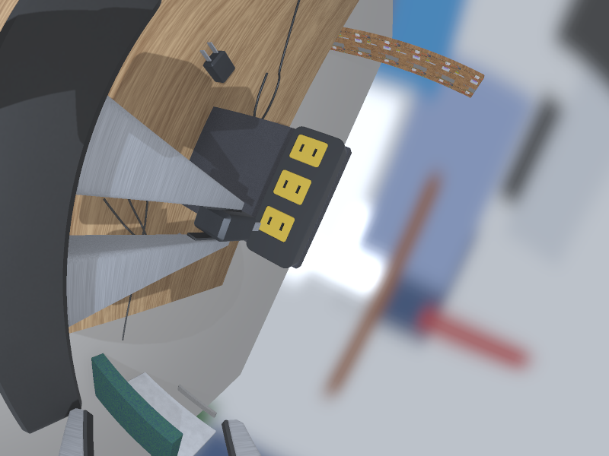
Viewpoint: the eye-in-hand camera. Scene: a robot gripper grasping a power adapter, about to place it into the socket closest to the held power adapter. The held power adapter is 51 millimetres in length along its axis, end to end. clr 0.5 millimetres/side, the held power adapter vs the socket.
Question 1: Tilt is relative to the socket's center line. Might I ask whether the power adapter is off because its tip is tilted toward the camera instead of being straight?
Yes

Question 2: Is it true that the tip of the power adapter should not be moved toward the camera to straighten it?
Yes

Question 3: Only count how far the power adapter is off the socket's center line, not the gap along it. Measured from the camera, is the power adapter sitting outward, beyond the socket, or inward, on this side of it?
Outward
